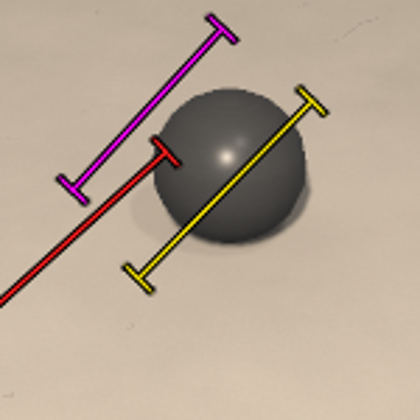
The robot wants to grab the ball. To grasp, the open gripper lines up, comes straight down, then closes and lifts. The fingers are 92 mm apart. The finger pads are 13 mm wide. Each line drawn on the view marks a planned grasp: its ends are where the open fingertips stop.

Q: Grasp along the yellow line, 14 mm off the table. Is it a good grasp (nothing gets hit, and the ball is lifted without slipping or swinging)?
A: Yes
